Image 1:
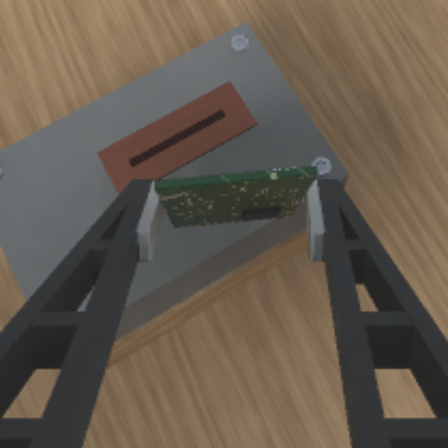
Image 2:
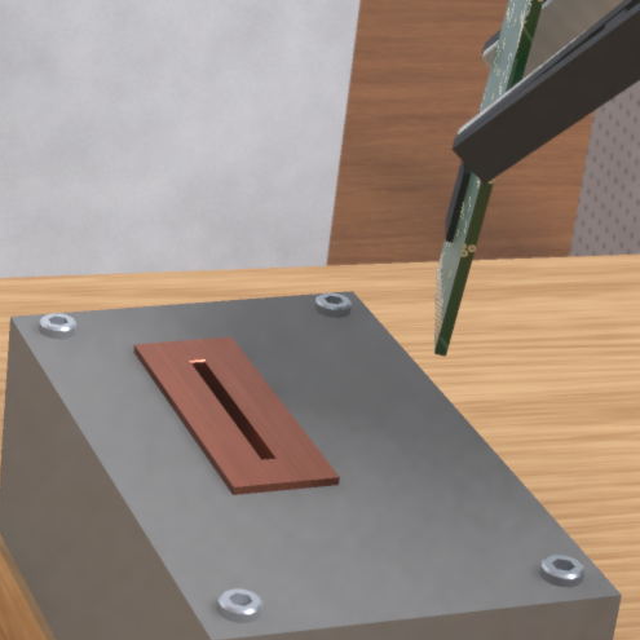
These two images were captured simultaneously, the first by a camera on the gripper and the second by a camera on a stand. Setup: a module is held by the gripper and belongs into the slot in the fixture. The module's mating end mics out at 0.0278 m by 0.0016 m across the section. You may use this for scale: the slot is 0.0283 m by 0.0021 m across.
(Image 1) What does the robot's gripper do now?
Tilt the module's rear end 6 deg away from the camera, pivoting on its lower end. Turn it 25 deg counterclockwise, as seen from its rear end. Shift the module 8.2 mm left and 28.3 mm away from the camera. Then guide it straight in.

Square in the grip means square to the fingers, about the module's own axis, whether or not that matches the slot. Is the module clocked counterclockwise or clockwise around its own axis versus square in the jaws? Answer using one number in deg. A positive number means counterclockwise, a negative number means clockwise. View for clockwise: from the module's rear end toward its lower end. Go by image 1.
6
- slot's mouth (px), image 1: [177, 137]
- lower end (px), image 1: [232, 219]
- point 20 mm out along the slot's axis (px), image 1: [168, 110]
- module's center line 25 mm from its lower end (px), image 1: [234, 204]
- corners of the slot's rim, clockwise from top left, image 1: [128, 160], [221, 109], [225, 115], [132, 166]
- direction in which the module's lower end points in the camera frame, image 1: [-0.05, 0.30, 0.95]
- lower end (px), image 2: [440, 314]
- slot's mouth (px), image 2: [232, 408]
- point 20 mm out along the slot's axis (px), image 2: [247, 275]
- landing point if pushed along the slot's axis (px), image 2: [429, 389]
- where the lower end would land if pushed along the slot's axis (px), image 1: [234, 230]
